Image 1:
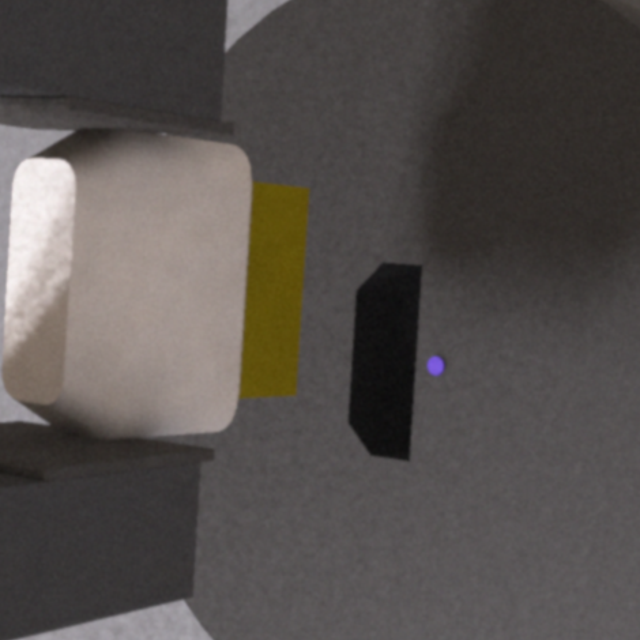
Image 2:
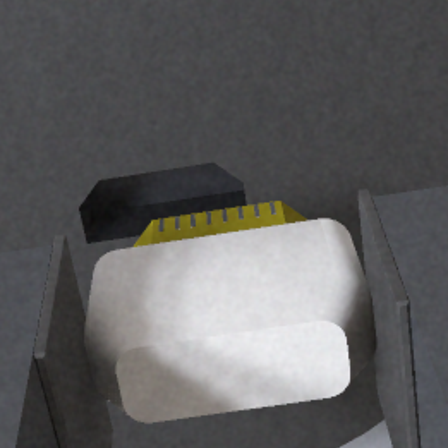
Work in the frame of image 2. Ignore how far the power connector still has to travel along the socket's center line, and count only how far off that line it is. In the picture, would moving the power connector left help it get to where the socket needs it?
Yes
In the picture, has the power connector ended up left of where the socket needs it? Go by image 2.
No
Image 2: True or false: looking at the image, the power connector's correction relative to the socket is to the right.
False
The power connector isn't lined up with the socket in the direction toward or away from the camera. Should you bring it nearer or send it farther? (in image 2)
Farther
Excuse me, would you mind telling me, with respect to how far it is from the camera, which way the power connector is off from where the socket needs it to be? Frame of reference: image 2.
Too near the camera
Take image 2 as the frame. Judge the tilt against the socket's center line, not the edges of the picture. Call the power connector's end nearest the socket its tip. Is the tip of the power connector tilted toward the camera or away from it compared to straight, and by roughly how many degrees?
Away from the camera, 3°
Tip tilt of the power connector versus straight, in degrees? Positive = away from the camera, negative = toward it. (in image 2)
+3°
